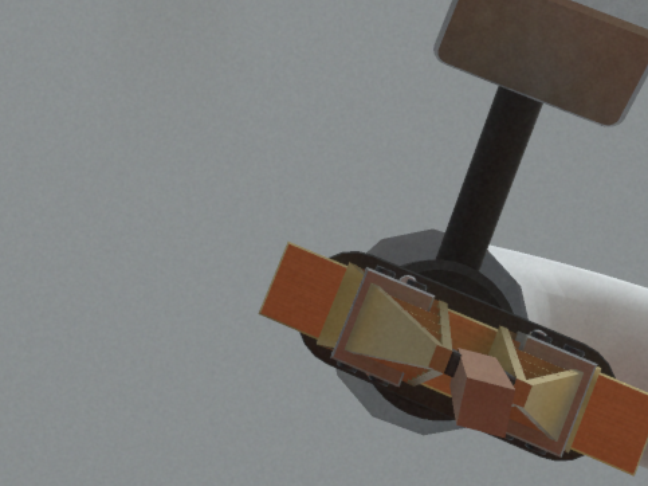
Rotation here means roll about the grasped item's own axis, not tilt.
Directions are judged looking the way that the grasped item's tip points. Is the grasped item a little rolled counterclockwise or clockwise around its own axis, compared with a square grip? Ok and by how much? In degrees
9° clockwise

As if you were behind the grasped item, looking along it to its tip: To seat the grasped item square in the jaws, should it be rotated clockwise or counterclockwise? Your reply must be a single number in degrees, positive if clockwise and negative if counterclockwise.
-9

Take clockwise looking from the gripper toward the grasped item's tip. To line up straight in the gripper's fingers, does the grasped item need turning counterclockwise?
Yes

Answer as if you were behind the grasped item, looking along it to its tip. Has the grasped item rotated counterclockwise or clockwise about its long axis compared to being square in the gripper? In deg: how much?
9° clockwise
